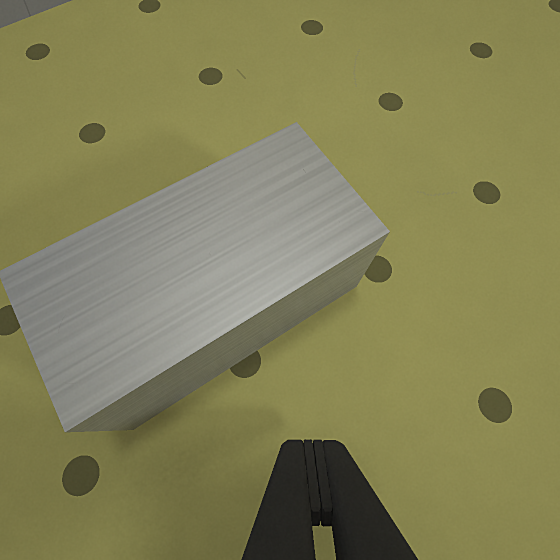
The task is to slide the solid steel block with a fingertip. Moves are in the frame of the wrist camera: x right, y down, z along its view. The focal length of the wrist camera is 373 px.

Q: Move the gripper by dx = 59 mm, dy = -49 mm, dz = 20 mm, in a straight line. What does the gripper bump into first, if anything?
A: Nothing

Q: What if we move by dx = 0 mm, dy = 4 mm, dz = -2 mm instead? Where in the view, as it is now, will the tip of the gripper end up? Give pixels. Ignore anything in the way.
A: (313, 467)

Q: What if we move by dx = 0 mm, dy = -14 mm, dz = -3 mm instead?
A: (313, 392)
